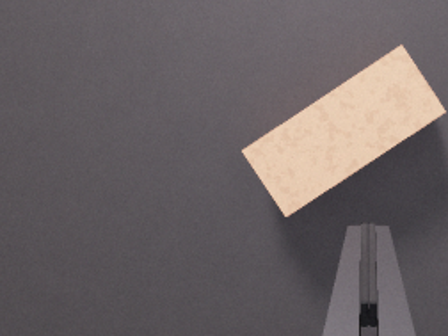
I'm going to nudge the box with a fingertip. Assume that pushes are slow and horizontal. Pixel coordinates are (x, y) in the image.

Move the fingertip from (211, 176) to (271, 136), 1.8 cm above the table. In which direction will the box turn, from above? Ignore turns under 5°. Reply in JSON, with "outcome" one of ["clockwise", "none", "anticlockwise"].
{"outcome": "clockwise"}
